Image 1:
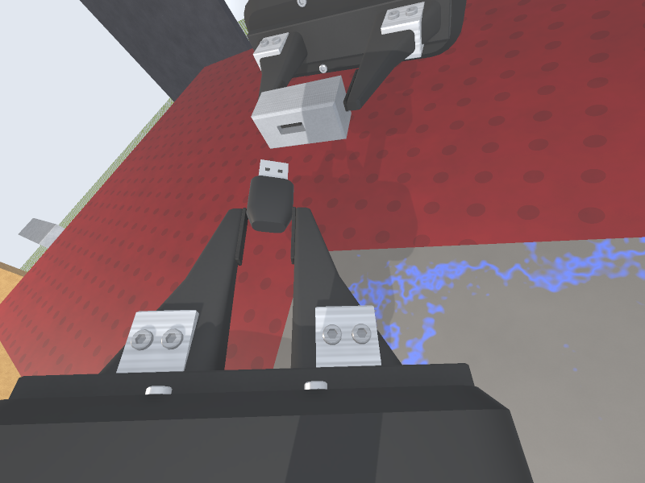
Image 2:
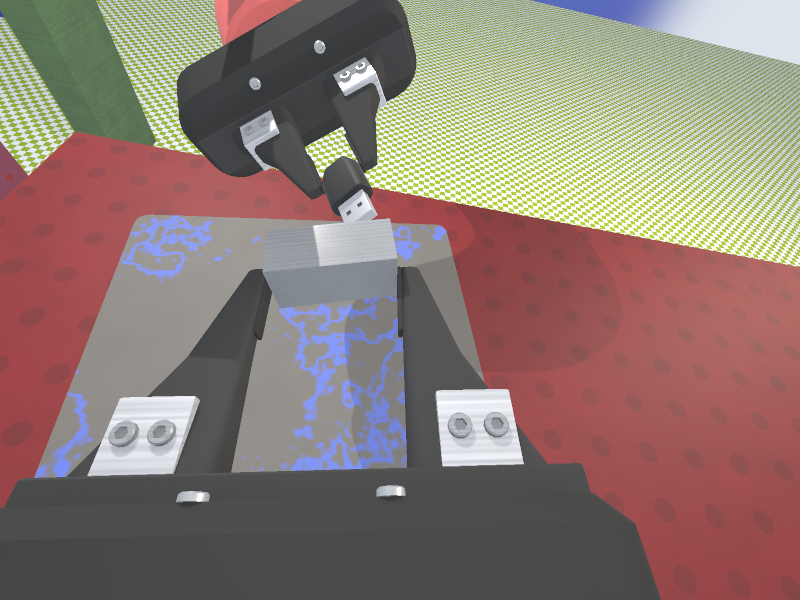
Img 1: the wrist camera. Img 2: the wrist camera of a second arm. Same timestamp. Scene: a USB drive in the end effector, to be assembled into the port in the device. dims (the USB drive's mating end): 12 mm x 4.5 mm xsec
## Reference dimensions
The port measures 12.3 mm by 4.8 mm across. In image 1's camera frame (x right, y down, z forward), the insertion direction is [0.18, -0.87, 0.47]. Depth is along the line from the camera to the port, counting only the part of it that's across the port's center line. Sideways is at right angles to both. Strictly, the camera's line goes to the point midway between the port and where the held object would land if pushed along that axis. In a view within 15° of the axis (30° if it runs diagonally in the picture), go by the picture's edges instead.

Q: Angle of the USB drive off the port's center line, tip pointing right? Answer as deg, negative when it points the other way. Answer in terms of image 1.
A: -9

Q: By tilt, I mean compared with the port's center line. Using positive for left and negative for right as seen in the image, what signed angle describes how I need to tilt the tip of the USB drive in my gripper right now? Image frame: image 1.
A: -9°

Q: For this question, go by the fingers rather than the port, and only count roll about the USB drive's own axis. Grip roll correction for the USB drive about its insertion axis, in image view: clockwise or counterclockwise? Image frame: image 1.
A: counterclockwise

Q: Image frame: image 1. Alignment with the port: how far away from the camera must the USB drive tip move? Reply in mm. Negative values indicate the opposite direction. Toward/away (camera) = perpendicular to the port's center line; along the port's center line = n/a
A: -10

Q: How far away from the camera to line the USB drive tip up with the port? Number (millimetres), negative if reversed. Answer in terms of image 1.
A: -10

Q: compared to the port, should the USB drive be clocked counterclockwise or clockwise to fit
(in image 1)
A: counterclockwise

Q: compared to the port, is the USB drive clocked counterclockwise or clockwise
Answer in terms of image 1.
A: clockwise

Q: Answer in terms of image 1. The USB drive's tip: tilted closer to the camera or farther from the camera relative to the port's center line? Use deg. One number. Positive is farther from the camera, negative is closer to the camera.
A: 9

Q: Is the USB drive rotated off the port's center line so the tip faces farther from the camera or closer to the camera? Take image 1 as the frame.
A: farther
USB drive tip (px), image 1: (274,165)
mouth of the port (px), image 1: (291,128)
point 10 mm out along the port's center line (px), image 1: (285,144)
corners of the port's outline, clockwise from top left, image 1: (276,126), (301,121), (305,131), (281,134)
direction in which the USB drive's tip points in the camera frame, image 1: [-0.03, -0.84, 0.55]
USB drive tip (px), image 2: (362,221)
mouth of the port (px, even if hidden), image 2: (342,239)
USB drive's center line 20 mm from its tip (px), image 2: (346,188)
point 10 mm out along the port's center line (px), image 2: (340,218)
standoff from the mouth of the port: 14 mm
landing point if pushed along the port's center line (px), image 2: (365,250)
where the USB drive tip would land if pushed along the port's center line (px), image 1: (282,141)
